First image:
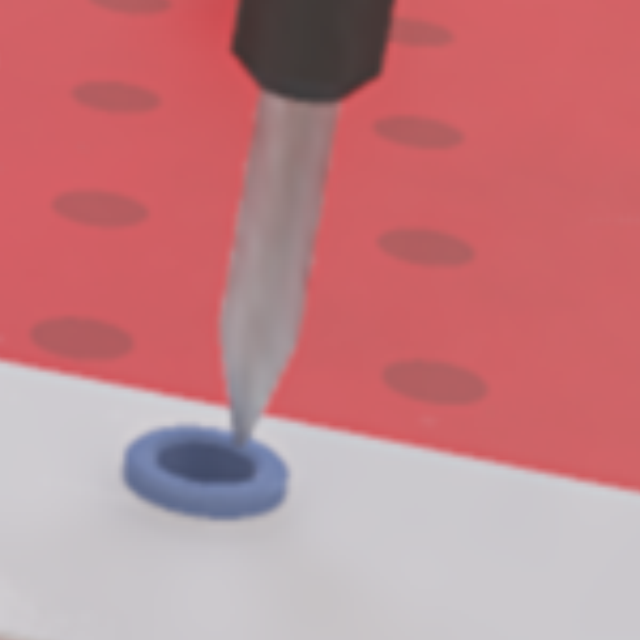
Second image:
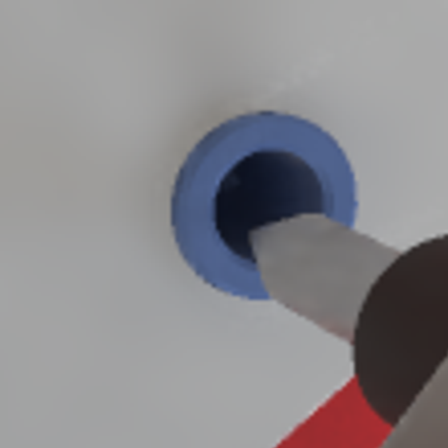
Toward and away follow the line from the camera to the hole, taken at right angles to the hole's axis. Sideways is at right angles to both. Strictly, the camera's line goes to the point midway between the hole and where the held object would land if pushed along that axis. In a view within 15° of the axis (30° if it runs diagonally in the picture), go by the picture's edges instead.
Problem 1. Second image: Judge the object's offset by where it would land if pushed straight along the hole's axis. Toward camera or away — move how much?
0.8 mm away from the camera.
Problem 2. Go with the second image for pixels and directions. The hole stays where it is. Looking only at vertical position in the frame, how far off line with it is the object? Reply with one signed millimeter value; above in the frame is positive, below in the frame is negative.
-1.8 mm
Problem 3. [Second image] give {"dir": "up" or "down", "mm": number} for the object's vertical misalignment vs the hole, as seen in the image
{"dir": "down", "mm": 1.8}
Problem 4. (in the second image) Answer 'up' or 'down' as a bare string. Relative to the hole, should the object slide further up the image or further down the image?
up
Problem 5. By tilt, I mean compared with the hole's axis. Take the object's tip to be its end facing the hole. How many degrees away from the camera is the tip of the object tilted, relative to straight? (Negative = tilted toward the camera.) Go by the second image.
-3°
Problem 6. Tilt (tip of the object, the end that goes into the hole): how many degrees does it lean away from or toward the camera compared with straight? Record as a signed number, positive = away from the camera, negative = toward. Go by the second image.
-3°
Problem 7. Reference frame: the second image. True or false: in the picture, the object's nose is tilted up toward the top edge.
True
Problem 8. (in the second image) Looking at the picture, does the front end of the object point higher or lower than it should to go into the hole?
higher
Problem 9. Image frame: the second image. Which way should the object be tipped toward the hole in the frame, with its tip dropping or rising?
dropping
